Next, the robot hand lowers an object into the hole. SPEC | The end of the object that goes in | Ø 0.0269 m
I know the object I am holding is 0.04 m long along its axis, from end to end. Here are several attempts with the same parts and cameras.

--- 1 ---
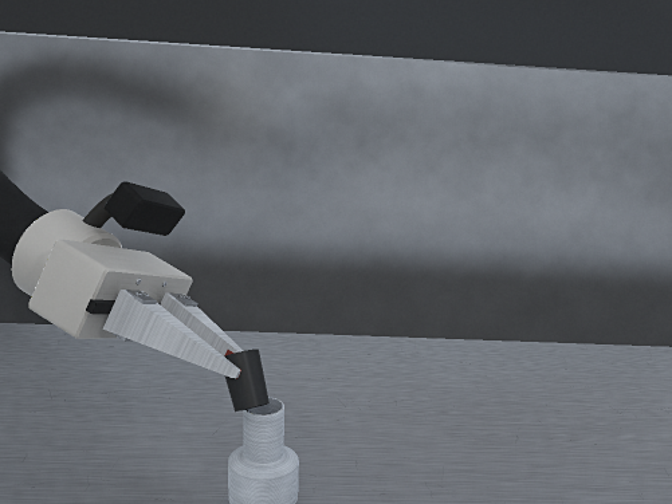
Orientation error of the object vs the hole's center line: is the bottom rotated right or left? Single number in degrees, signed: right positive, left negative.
14
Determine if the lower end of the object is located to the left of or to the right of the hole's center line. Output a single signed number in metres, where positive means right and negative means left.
-0.0083
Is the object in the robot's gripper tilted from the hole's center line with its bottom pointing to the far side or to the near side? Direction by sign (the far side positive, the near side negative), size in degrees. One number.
-30
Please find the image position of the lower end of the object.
[252, 407]
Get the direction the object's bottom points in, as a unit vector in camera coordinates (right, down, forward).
[0.24, 0.97, -0.04]

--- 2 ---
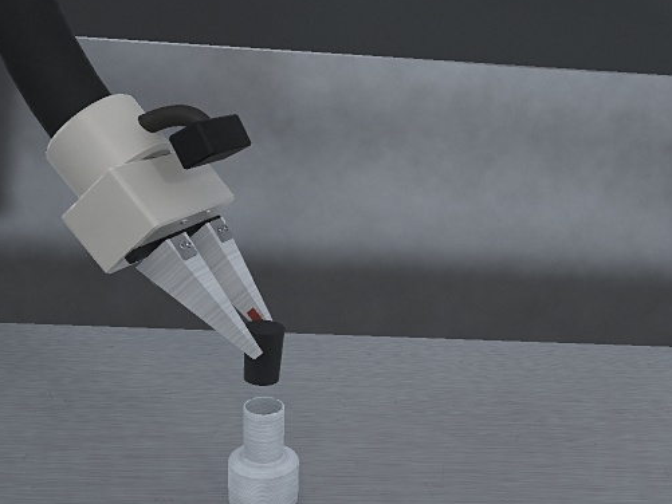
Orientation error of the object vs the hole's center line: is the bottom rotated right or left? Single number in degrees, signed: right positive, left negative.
-3
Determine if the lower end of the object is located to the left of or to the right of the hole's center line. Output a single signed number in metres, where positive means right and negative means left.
-0.0020
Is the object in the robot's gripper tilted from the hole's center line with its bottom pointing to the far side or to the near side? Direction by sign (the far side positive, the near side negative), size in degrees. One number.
-2
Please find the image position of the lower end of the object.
[261, 378]
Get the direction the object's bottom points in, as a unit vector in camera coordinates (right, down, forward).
[-0.12, 0.92, 0.38]

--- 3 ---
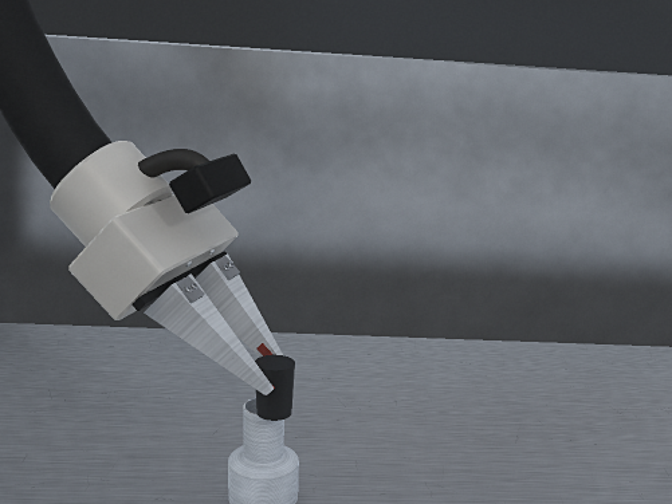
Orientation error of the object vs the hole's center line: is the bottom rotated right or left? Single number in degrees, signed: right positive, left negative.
0
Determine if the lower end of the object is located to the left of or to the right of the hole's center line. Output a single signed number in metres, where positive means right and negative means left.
0.0075
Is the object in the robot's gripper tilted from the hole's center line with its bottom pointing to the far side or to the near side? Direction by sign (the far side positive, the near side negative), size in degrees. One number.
-2
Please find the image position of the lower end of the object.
[274, 412]
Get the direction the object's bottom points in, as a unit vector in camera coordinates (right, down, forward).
[-0.07, 0.92, 0.38]

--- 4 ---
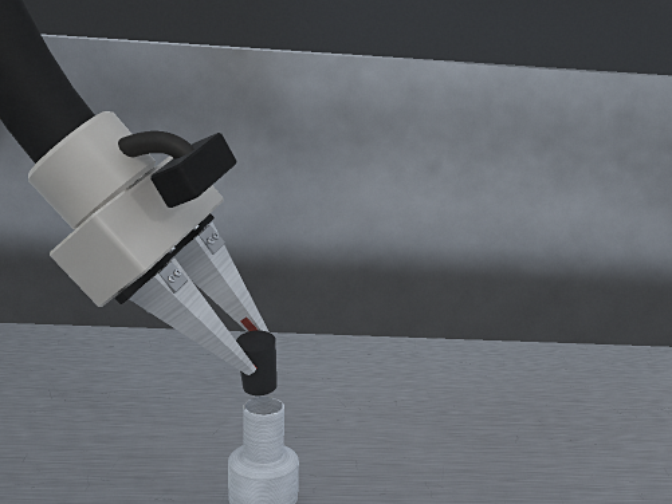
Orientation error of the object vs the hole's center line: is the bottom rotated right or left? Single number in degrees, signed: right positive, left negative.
5
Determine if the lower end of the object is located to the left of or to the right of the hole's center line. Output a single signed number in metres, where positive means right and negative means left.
-0.0030
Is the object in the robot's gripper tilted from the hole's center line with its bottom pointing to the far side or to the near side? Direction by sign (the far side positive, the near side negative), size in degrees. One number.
9
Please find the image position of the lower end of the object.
[259, 385]
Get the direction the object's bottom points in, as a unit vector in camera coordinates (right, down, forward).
[-0.01, 0.83, 0.56]

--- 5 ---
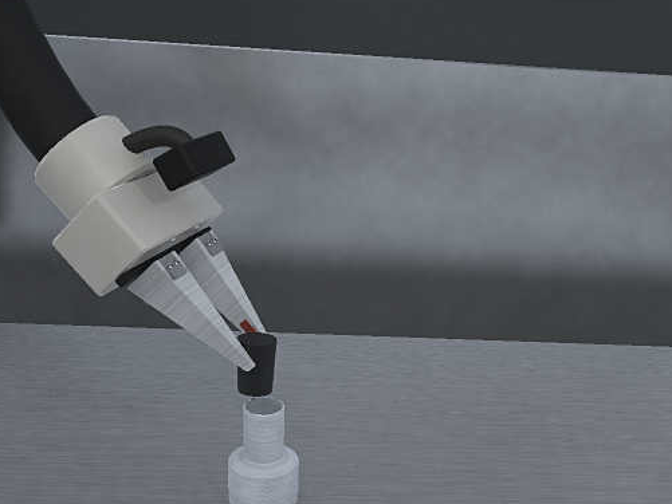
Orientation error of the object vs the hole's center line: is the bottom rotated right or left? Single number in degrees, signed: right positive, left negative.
-2
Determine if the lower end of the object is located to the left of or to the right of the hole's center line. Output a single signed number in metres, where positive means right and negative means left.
-0.0065
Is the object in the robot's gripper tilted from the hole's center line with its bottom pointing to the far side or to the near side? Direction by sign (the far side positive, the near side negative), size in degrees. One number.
-4
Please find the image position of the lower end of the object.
[255, 389]
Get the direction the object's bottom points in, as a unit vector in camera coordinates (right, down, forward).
[-0.09, 0.93, 0.35]
